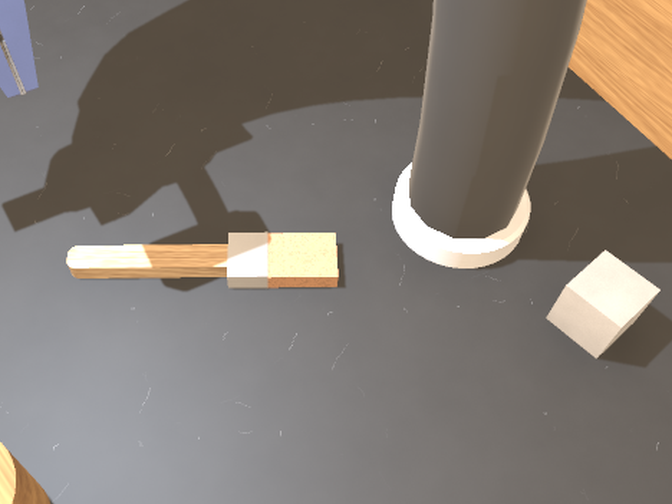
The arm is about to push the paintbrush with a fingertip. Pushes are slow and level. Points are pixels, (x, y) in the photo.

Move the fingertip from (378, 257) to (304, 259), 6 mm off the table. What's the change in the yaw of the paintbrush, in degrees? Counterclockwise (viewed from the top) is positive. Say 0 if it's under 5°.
0
